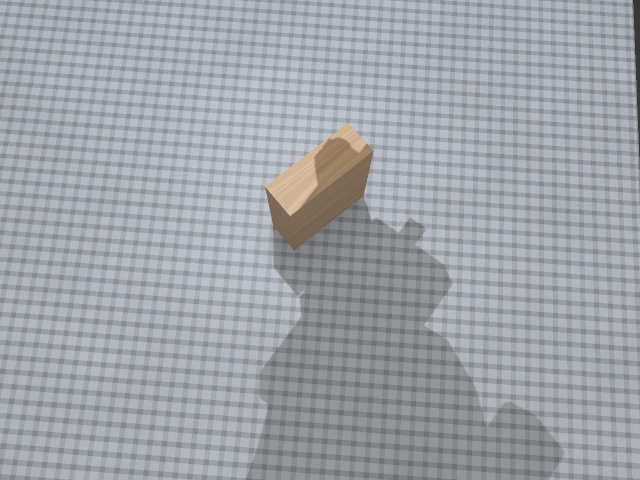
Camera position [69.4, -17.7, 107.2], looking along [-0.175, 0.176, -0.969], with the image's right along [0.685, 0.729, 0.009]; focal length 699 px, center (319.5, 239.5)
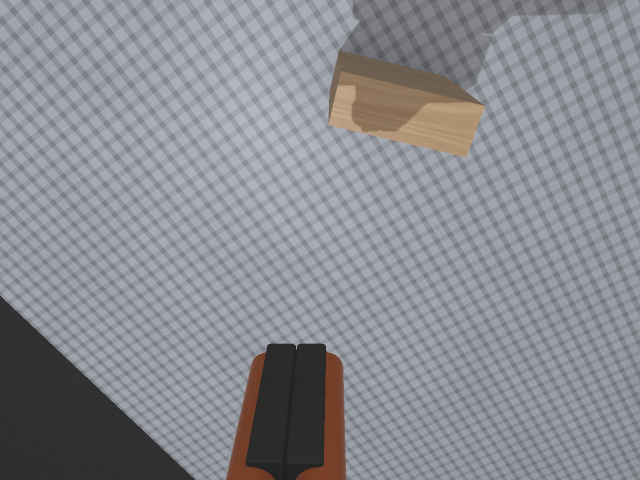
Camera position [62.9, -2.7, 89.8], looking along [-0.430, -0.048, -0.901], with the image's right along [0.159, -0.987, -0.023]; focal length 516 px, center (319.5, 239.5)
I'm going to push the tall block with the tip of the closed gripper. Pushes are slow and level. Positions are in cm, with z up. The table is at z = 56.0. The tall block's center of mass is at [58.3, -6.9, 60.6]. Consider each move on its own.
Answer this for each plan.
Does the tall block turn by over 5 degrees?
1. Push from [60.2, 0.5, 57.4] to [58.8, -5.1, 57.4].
No.
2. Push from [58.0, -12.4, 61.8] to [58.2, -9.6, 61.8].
No.
